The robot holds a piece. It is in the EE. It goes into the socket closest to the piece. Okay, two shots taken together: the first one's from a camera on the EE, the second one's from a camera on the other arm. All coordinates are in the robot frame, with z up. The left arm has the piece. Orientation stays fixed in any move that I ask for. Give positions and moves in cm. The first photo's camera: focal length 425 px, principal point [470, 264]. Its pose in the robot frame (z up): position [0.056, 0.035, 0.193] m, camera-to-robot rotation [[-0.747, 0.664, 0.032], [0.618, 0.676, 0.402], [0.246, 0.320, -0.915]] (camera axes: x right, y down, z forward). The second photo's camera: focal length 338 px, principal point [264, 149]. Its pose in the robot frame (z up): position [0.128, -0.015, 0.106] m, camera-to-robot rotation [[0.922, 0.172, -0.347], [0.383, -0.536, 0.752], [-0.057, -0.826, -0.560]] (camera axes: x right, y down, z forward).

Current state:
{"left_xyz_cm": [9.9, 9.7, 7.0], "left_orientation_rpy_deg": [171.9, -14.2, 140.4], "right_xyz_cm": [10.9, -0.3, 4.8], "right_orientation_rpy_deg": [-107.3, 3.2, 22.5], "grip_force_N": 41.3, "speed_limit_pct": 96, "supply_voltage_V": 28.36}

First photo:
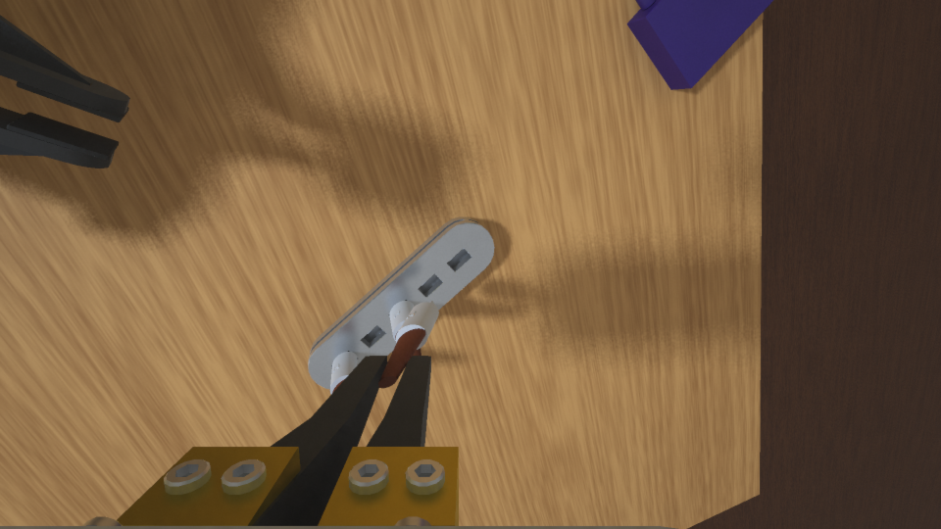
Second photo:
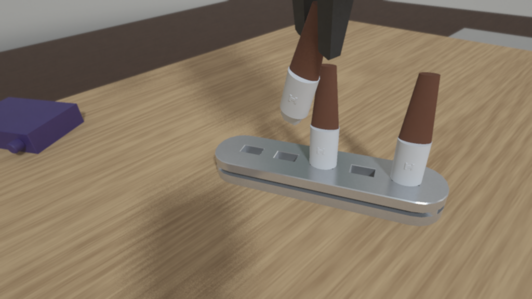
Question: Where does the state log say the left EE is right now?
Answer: [9.9, 9.7, 7.0]
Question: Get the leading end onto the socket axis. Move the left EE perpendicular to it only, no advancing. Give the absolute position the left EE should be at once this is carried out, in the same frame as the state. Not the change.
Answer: [9.6, 9.9, 7.0]
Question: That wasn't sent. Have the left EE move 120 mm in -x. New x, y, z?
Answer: [-2.1, 9.7, 7.0]
